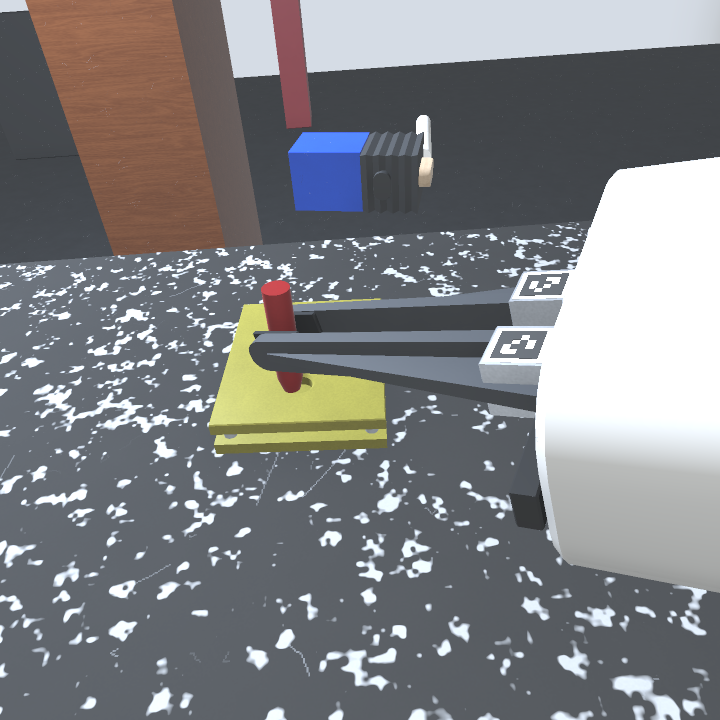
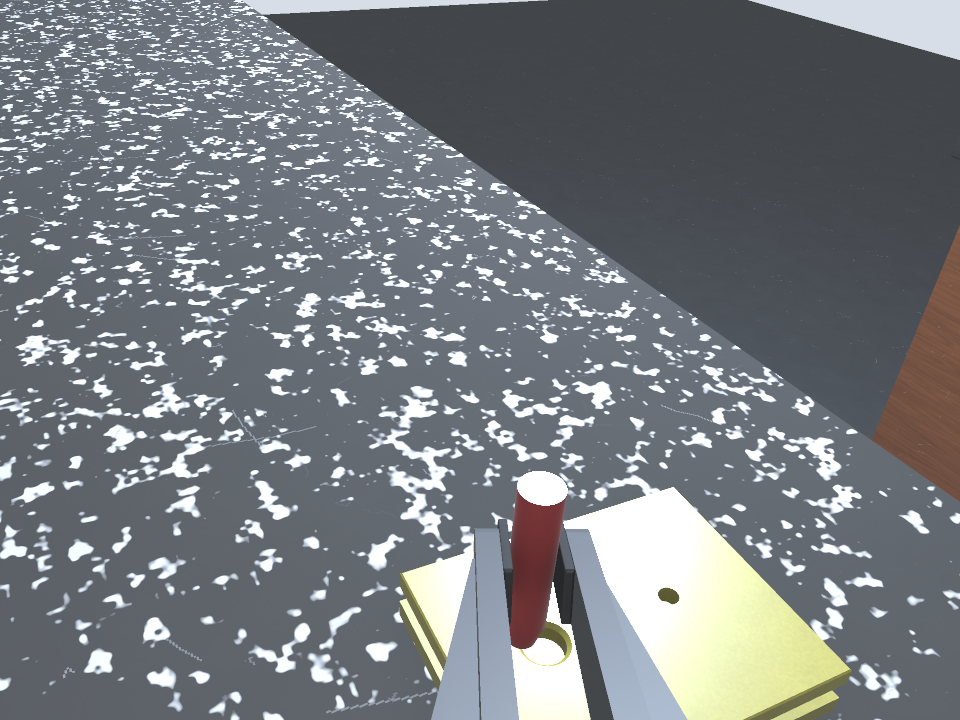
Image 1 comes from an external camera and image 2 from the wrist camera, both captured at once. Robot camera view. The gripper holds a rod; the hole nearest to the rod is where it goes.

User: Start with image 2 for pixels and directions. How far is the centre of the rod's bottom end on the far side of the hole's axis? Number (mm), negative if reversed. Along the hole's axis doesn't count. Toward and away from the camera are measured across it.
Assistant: -1
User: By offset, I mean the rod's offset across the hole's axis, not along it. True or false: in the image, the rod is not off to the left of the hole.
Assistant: False
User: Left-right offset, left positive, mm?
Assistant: 5 mm
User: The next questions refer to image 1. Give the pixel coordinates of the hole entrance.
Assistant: [299, 383]
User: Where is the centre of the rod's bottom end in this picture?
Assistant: [292, 387]
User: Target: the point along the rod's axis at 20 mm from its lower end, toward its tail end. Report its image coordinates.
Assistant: [285, 345]
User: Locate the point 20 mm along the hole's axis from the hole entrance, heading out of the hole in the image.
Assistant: [292, 341]
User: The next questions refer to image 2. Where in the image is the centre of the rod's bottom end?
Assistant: [521, 636]
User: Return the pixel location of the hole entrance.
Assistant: [544, 642]
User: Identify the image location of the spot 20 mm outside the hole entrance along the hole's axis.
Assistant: [555, 581]
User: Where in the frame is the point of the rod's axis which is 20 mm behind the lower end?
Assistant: [530, 573]
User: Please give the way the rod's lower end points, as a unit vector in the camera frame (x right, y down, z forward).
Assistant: [-0.06, 0.83, 0.55]
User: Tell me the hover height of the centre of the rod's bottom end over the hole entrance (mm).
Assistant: 2
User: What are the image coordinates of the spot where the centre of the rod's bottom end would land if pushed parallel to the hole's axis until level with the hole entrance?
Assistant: [520, 643]
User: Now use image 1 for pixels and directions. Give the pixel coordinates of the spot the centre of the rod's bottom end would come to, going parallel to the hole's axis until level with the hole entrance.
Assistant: [292, 392]
